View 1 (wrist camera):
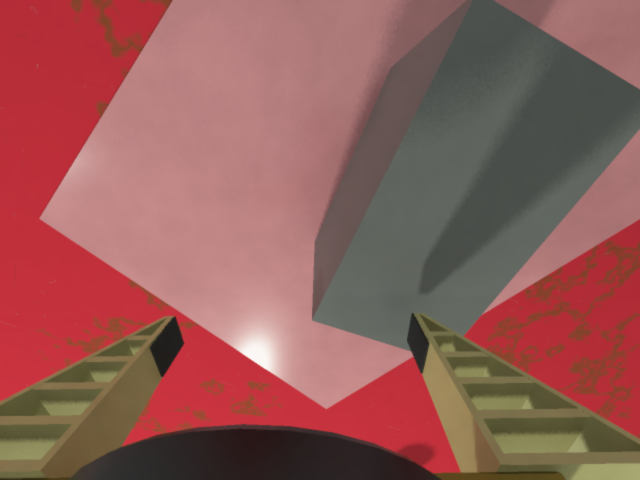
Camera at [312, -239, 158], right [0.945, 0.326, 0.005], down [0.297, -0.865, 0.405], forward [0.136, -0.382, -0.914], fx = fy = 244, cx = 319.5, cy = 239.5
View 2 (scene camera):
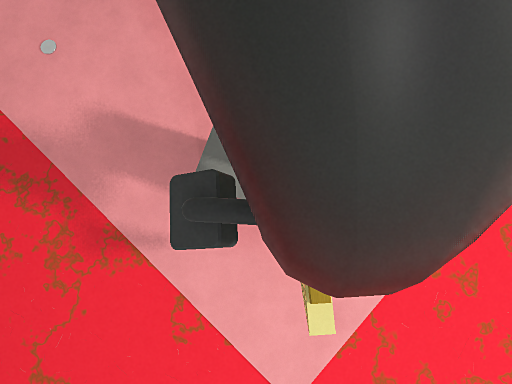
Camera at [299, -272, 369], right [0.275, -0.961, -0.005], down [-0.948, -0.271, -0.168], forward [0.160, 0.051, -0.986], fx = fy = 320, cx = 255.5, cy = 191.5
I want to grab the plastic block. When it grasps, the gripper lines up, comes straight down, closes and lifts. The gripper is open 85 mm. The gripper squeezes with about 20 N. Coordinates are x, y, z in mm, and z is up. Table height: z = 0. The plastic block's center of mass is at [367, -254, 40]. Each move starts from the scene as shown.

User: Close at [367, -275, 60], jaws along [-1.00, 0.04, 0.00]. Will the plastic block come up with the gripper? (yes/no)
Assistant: yes

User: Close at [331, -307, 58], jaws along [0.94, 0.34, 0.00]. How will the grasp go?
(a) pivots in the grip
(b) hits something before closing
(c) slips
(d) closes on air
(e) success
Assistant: b

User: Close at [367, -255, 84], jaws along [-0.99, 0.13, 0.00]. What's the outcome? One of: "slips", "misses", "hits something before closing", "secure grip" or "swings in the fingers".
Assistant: misses

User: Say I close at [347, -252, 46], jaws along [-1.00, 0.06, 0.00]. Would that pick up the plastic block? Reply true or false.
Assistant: false
